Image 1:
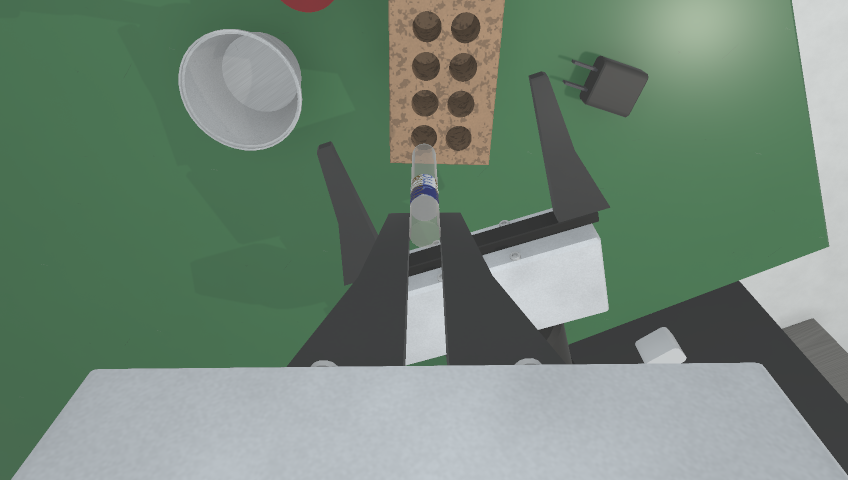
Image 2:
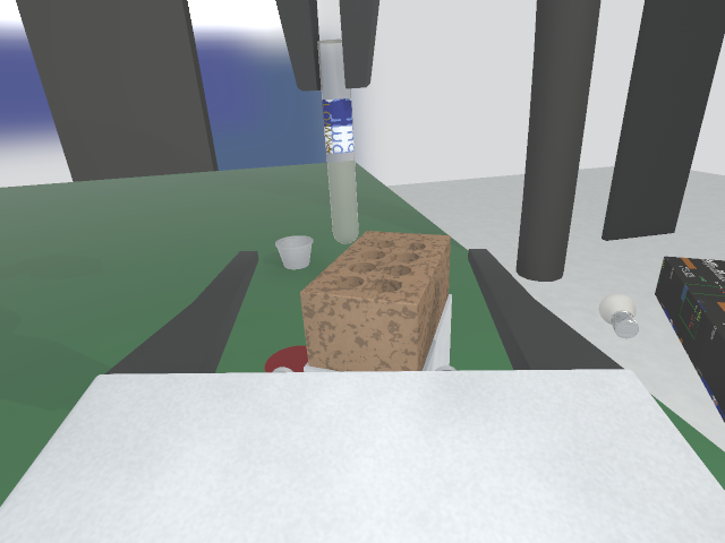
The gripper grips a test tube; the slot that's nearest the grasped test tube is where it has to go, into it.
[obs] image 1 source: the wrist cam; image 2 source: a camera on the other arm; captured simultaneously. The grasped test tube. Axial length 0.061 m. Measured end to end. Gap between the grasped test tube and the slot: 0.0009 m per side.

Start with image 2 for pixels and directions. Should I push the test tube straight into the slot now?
Yes. It's lined up and straight, so guide it straight in.
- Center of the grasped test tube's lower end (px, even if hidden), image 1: (424, 151)
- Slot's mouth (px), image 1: (424, 137)
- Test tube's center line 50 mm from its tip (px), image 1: (424, 215)
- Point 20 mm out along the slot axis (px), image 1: (424, 157)
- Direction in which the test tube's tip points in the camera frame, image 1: [0.00, -0.52, 0.85]
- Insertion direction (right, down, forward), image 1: [0.00, -0.52, 0.85]
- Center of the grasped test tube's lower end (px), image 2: (346, 243)
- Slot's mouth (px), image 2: (349, 281)
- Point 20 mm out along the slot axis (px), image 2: (345, 227)
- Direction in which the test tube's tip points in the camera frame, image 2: [0.05, 0.92, 0.39]
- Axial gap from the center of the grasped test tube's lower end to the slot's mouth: 14 mm
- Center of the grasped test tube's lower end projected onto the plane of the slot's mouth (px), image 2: (349, 281)
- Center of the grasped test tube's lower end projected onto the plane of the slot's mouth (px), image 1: (423, 137)
